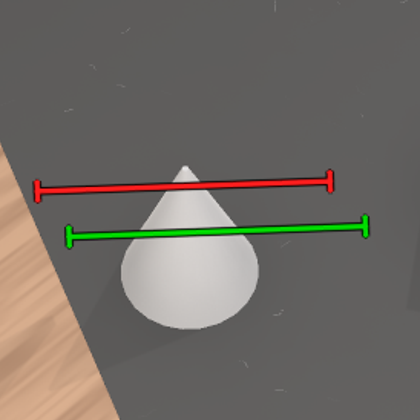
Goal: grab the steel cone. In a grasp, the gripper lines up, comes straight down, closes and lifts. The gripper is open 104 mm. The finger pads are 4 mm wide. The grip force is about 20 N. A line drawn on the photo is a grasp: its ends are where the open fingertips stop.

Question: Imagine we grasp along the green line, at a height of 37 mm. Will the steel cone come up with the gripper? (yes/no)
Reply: no
